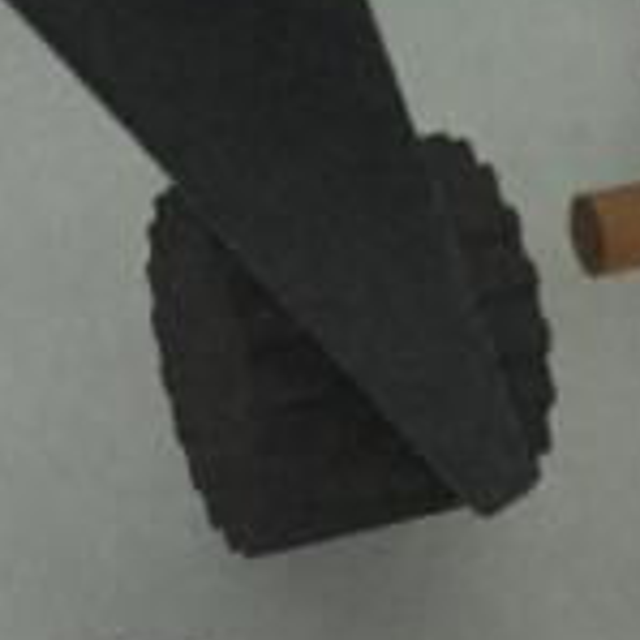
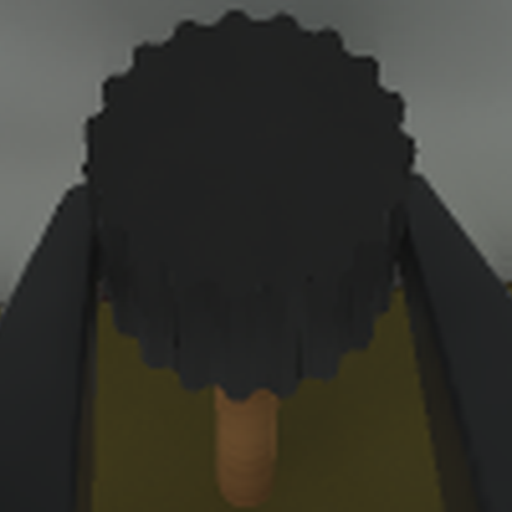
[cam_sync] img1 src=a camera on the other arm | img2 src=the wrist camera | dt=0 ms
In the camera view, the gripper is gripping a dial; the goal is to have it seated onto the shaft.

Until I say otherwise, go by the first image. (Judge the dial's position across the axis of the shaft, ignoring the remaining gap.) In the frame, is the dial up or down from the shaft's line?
It's down from the line in the frame.

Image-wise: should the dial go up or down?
Up
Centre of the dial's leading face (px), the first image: [477, 313]

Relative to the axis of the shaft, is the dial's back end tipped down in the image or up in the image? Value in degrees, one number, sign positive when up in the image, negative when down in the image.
0.0
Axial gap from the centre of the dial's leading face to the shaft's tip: 7.5 mm
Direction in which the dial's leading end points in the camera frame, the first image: [0.96, -0.22, 0.19]
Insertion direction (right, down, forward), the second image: [0.00, 0.50, 0.87]
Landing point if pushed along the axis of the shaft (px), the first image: [581, 291]
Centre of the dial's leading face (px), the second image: [247, 264]
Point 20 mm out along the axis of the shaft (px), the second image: [248, 242]
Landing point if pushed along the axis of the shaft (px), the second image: [247, 304]
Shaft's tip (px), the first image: [587, 236]
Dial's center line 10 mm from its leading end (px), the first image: [333, 345]

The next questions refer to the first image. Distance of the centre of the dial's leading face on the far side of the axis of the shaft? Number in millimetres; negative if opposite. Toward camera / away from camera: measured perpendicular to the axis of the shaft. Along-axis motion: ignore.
2.8
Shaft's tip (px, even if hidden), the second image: [247, 352]
